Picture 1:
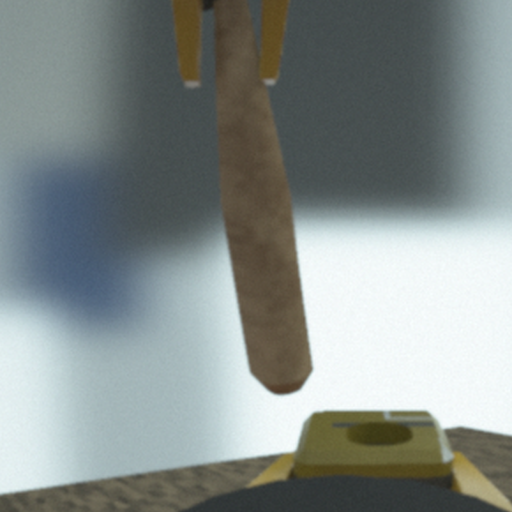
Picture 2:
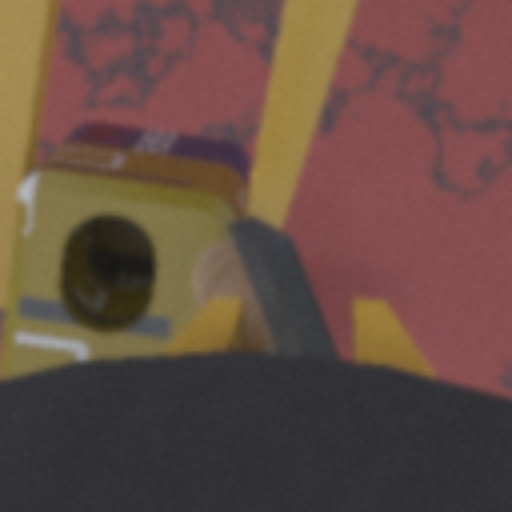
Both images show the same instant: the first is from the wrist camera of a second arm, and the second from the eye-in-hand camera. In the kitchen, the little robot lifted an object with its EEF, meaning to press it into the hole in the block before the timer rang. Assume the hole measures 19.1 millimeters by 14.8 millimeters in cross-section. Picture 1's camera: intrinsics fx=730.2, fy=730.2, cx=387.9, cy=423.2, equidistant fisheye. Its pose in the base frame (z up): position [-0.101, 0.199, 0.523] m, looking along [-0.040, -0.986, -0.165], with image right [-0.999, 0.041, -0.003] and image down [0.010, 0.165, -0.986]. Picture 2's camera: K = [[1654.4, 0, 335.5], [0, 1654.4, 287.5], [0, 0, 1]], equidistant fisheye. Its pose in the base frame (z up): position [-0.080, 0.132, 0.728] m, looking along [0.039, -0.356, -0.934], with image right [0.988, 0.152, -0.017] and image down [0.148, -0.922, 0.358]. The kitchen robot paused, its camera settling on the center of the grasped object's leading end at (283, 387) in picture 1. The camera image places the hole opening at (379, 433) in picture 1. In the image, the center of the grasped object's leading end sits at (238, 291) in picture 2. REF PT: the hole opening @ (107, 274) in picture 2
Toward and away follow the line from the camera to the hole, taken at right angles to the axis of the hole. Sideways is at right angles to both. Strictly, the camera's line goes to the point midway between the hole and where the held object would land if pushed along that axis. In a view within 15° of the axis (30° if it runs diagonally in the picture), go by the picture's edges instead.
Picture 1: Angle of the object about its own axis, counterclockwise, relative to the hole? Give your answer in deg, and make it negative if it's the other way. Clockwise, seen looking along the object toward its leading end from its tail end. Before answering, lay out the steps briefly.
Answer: Across its leading end, its midline runs from (268, 392) to (299, 382)
Matched to the hole, that would run from (267, 388) to (300, 385)
So it's rolled about 30° counterclockwise
Answer: 30
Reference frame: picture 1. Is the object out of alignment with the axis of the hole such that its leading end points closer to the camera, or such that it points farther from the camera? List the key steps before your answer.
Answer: If it were straight, the object would be seen about 77° from end-on
It's seen about 67° from end-on
Its tail end leans 77 - 67 = 10° closer to the camera, so its leading end points farther from the camera
Answer: Farther
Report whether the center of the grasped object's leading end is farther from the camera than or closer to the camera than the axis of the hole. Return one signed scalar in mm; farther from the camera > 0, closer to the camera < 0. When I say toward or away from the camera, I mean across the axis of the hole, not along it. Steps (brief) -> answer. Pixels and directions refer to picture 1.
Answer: Picture 1: leading end at (283, 387), hole at (379, 433)
Picture 2: leading end at (238, 291), hole at (107, 274)
Let g be the gap along the axis, d the offset away from picture 1's camera, and s the offset to the right in picture 1
s ≈ -20.6 mm
In picture 1 it looks 9.9 mm out along the axis: 0.96 g + 0.28 d + 0.02 s = 9.9
In picture 2 it looks -6.9 mm out along the axis: 0.28 g + 0.88 d + 0.37 s = -6.9
Solving: g = 11.6 mm, d = -2.9 mm
Answer: -2.9
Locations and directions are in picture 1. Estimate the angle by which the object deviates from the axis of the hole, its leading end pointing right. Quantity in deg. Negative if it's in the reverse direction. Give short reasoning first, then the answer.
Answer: Leading end at (283, 387)
50 mm back along its center line: (249, 153)
If it were straight, that would be at (279, 151)
The difference has a component of 26.7 px left
At about 4.98 px/mm, that's 26.7 / 4.98 = 5.4 mm
Its tail end leans asin(5.4 / 50) = 6° that way, so its leading end points right
Answer: 6
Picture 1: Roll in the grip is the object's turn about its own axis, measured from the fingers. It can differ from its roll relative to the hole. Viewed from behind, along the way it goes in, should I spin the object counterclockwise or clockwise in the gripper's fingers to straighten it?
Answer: clockwise
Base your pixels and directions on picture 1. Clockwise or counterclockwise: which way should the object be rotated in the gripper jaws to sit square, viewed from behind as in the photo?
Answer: Clockwise
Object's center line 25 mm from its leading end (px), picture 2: (252, 307)
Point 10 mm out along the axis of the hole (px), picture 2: (98, 291)
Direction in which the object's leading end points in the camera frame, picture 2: [-0.13, -0.08, 0.99]
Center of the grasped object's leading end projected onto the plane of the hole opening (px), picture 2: (243, 272)
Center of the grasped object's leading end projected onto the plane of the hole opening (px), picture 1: (285, 438)
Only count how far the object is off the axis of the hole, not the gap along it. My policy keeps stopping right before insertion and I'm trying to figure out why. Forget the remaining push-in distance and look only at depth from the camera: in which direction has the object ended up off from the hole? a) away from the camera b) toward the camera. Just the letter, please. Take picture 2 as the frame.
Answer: b
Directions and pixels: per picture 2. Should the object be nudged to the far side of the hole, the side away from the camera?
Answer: Yes
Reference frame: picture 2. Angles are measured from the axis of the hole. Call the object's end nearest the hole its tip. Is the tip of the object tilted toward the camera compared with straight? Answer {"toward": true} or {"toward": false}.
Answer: {"toward": false}
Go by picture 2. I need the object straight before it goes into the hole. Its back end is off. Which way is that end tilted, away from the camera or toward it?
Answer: Toward the camera.
